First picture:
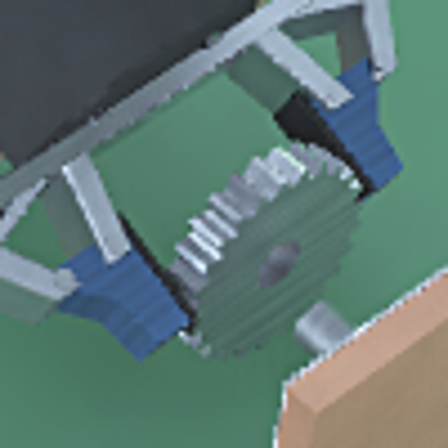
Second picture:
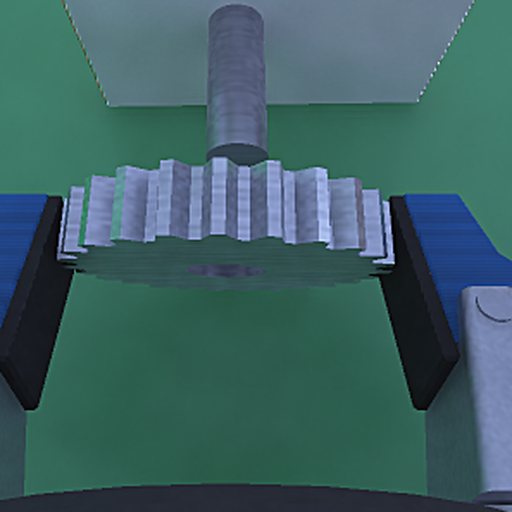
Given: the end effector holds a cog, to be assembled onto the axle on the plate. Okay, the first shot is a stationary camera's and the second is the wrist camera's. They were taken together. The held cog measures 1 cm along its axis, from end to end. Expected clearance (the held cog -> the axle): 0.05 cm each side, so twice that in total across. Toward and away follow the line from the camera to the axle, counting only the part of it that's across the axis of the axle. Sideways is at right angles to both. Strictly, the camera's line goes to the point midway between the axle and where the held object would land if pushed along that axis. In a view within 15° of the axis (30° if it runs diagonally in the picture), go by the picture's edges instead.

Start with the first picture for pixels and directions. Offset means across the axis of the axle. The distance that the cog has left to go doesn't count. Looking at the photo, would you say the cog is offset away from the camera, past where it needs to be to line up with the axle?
No
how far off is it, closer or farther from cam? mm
closer, 3 mm
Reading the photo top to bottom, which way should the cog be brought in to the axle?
Toward the bottom
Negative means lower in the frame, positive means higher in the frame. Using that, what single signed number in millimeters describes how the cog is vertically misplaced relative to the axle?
+4 mm
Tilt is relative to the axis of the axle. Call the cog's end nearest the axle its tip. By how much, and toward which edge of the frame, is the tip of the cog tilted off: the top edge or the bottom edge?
2° toward the top edge
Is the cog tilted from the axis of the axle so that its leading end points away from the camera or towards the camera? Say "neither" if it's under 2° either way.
towards
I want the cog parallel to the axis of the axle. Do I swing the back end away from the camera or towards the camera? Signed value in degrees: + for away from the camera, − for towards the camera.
-5
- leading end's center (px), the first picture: (278, 264)
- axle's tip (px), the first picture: (312, 320)
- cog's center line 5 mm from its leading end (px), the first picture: (263, 251)
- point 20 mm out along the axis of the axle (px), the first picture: (250, 264)
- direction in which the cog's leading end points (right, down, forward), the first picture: [0.63, 0.51, -0.58]
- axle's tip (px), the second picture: (237, 158)
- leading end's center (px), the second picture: (226, 215)
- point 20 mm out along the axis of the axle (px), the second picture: (237, 259)
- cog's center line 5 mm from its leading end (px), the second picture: (225, 243)
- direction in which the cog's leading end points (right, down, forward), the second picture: [0.02, -0.94, 0.34]
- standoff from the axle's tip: 14 mm
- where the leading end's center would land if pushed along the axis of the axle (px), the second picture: (226, 145)
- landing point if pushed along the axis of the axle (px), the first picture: (320, 302)
